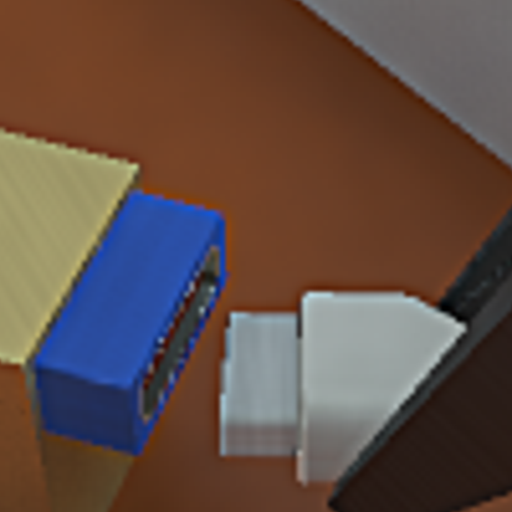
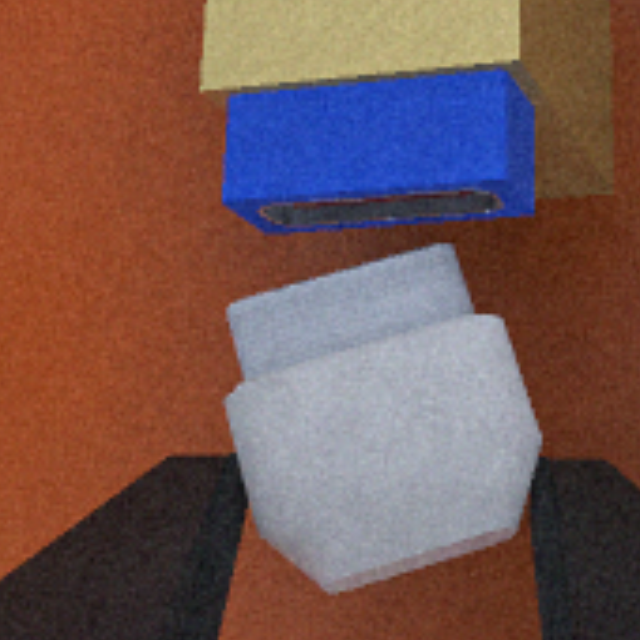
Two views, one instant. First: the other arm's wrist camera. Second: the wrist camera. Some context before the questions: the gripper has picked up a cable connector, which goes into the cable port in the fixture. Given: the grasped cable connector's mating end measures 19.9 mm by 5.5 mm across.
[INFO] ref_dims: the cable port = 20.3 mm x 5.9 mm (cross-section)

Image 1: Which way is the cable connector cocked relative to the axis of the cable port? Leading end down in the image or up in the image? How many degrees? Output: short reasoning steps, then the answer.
Leading end at [223, 382]
10 mm back along its center line: [326, 385]
If it were straight, that would be at [321, 407]
The difference has a component of 22.6 px up in the image
At about 10.2 px/mm, that's 22.6 / 10.2 = 2.2 mm
Its tail end leans asin(2.2 / 10) = 13° that way, so its leading end points down in the image
Answer: Down, 13°

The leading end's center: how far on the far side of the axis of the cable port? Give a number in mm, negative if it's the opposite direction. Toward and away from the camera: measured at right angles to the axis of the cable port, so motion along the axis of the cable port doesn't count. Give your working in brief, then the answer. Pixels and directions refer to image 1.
Image 1: leading end at [223, 382], cable port at [181, 331]
Image 2: leading end at [340, 280], cable port at [379, 208]
Let g be the gap along the axis, d the offset away from image 1's camera, and s the offset downward in image 1
s ≈ 3.8 mm
In image 1 it looks 5.2 mm out along the axis: 0.96 g + 0.28 d = 5.2
In image 2 it looks -3.1 mm across the axis (right is positive): 0.84 d - 0.54 s = -3.1
Solving: g = 5.8 mm, d = -1.2 mm
Answer: -1.2

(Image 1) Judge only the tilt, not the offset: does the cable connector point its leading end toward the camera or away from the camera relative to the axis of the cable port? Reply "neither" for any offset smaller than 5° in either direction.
Toward

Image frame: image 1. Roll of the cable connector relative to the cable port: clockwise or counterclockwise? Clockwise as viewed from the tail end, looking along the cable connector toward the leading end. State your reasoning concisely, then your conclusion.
Across its leading end, its midline runs from [223, 405] to [224, 358]
Matched to the cable port, that would run from [224, 399] to [223, 364]
So it's rolled about 18° clockwise
Answer: Clockwise

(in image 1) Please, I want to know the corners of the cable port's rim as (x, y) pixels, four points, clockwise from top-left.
[216, 241], [218, 281], [144, 426], [140, 387]

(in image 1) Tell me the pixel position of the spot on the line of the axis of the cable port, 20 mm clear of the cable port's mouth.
[374, 381]

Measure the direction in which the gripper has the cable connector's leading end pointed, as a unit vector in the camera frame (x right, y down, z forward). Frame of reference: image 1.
[-0.99, -0.03, -0.10]

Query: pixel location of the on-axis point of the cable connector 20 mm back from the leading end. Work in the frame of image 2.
[406, 505]

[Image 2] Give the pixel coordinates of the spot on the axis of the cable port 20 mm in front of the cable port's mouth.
[373, 443]

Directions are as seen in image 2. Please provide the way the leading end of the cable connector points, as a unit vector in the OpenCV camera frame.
[-0.30, -0.87, 0.39]

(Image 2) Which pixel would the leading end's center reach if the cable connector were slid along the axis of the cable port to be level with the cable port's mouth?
[343, 215]

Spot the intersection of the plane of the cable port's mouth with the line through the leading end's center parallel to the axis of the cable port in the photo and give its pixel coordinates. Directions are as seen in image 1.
[168, 367]

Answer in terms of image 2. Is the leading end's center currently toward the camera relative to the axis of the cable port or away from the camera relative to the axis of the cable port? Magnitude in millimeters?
Away, 2.5 mm

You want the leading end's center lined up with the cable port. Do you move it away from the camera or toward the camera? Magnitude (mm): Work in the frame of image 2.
Toward, 2.5 mm

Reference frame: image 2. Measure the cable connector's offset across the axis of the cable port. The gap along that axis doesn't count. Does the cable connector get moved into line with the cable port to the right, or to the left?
right

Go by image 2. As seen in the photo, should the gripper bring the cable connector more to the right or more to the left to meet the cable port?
It should bring it more to the right.

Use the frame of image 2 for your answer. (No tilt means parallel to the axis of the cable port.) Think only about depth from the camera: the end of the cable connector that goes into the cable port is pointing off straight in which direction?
Away from the camera

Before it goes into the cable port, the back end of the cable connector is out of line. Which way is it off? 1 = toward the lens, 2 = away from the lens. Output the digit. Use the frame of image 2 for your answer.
1
